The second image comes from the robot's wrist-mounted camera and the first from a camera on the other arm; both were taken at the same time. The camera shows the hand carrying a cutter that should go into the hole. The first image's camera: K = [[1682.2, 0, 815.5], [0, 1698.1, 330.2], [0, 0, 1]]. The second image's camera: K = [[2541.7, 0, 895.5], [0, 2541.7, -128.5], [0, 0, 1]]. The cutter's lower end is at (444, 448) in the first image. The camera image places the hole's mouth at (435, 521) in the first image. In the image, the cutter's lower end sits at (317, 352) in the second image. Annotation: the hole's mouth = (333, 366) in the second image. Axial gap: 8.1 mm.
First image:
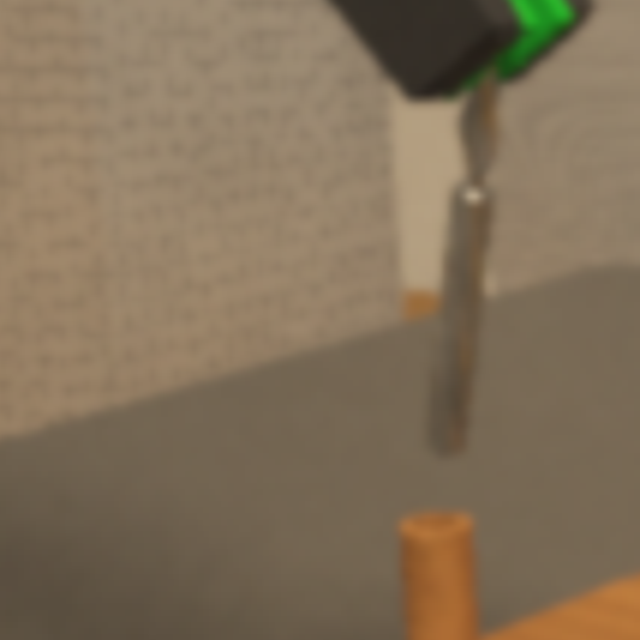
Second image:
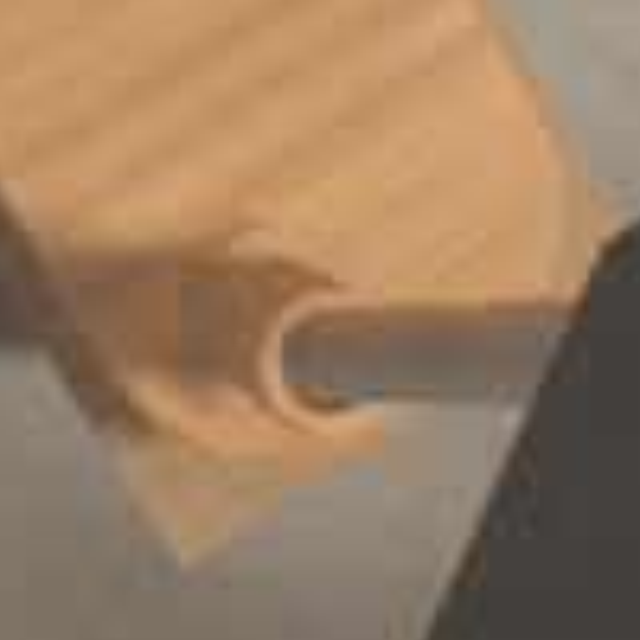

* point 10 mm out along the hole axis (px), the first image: (430, 439)
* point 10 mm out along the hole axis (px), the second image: (368, 392)
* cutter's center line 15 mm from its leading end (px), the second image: (450, 354)
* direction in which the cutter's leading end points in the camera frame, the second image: [-0.61, 0.14, 0.78]
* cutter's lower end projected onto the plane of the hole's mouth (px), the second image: (291, 333)
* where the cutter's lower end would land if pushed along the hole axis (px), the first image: (448, 514)
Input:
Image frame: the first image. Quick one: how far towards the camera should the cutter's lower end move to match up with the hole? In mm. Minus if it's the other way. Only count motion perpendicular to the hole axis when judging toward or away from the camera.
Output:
2.7
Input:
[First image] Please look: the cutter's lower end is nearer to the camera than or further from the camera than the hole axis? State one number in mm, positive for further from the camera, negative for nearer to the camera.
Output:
2.7
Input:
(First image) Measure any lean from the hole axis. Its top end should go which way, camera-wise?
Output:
Away from the camera.
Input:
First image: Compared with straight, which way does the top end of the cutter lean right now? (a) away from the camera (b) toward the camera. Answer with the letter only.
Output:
b
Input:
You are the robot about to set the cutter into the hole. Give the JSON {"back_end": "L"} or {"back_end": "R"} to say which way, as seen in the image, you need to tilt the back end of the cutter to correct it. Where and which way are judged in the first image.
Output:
{"back_end": "L"}
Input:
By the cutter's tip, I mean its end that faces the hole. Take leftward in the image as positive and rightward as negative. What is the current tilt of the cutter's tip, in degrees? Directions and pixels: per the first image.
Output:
8.6°
